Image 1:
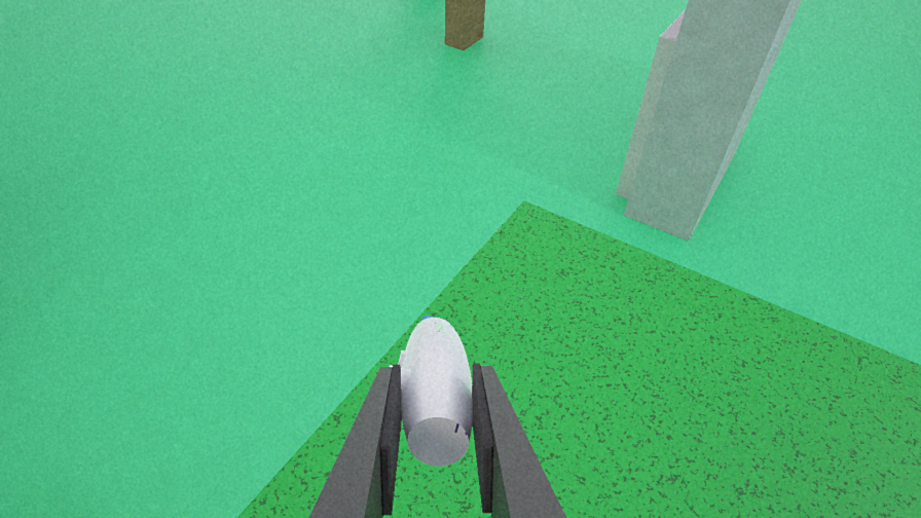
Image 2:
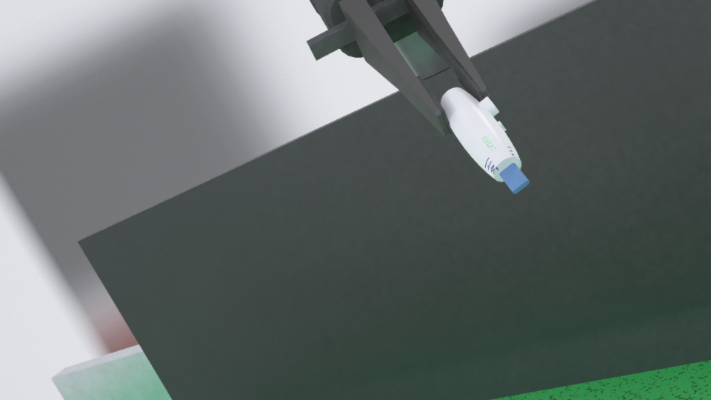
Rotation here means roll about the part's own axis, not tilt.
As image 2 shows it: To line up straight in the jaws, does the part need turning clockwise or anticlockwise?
Clockwise

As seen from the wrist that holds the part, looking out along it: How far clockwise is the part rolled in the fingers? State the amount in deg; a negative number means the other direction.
14

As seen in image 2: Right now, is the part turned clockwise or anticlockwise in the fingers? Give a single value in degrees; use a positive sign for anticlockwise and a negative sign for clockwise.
14

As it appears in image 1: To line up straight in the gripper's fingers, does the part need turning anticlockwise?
Yes
